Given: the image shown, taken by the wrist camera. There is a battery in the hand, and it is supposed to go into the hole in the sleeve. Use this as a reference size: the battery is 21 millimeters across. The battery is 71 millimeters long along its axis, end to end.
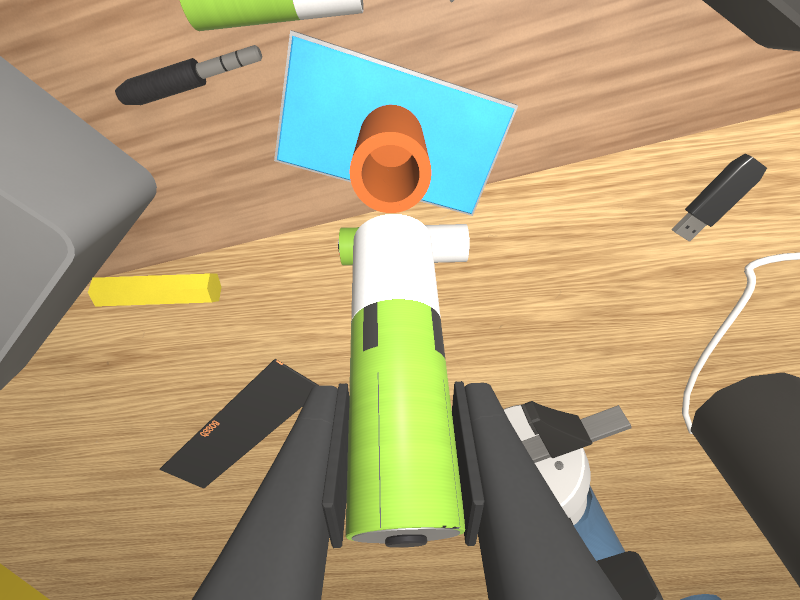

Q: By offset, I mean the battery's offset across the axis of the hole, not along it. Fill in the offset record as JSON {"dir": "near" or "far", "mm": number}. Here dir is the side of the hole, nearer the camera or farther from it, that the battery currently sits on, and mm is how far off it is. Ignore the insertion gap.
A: {"dir": "near", "mm": 0.6}

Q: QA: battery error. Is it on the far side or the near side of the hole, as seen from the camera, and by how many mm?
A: Near side, 0.6 mm

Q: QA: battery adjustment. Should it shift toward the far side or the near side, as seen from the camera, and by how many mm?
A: Far side, 0.6 mm

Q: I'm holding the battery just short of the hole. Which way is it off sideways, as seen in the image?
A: Right.

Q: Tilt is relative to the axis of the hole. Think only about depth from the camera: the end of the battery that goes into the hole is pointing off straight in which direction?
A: Toward the camera

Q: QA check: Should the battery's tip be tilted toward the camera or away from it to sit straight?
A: The tip should be tilted 20° away from the camera.

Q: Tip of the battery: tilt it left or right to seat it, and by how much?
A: Right by 2°
